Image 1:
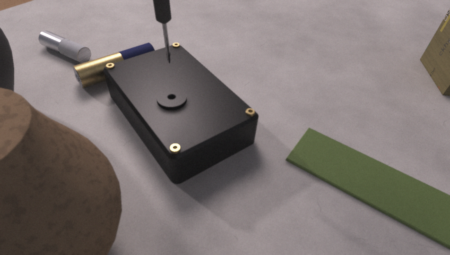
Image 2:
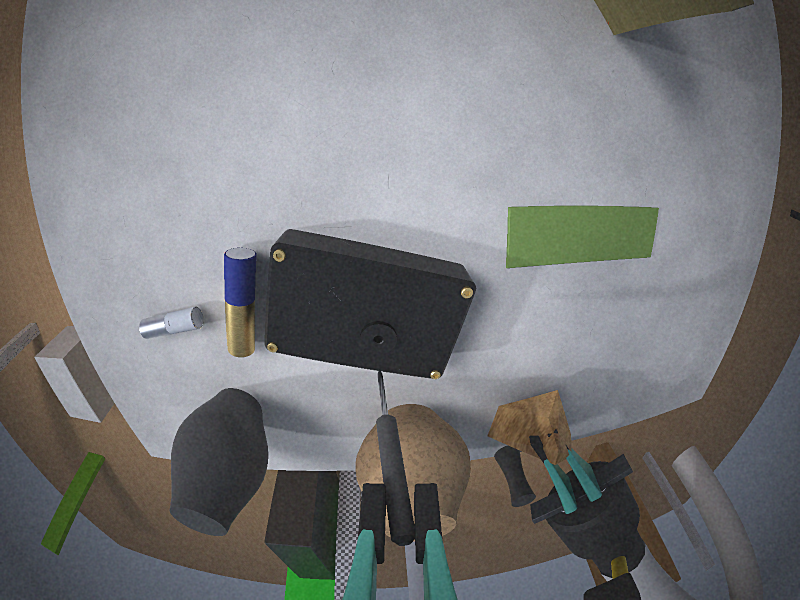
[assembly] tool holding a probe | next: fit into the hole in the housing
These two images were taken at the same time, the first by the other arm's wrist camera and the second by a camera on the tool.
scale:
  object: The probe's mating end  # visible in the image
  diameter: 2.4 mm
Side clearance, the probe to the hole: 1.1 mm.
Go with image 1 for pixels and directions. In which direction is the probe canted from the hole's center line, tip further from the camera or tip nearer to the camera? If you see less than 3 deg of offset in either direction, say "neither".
further
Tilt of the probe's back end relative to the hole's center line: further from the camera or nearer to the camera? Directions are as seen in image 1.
nearer
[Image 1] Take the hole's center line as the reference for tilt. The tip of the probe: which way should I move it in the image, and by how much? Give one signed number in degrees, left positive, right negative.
1.6°
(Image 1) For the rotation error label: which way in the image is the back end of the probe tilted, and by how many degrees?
Left, 1.6°
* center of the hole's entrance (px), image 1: [171, 96]
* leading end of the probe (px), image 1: [169, 63]
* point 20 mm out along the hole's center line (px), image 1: [169, 71]
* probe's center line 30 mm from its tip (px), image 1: [163, 18]
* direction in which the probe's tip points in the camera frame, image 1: [-0.04, 0.61, 0.79]
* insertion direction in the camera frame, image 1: [-0.05, 0.70, 0.71]
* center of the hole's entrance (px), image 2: [378, 339]
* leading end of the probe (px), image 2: [379, 369]
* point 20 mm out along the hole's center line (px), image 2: [379, 363]
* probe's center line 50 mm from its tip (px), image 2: [392, 464]
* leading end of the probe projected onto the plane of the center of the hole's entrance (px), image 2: [378, 338]
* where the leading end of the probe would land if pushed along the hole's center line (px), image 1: [172, 96]
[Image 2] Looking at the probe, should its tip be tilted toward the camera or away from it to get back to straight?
away
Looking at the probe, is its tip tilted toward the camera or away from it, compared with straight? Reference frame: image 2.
toward
